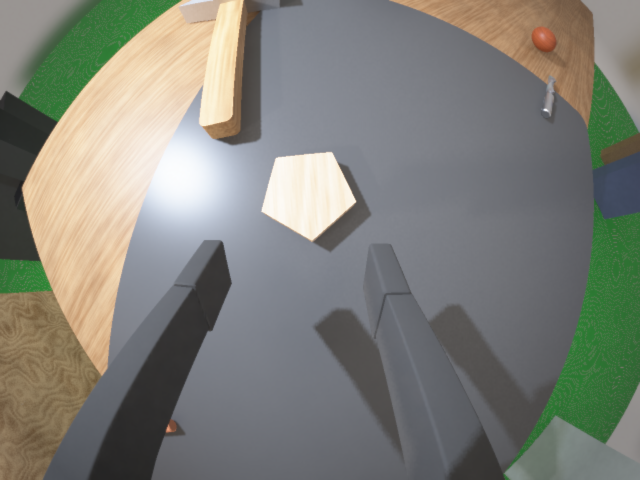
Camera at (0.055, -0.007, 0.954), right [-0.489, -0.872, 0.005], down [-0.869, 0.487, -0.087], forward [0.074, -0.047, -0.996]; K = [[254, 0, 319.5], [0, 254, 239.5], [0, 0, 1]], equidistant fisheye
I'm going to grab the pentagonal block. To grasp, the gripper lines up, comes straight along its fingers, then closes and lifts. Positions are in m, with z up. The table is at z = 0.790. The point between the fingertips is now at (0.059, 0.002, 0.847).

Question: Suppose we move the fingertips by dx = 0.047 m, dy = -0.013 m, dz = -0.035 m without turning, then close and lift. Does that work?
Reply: No

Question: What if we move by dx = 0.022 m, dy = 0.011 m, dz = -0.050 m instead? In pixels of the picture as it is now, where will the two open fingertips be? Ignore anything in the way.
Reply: (226, 241) and (318, 244)

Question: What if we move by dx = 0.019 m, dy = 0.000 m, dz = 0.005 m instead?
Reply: (206, 225) and (346, 227)
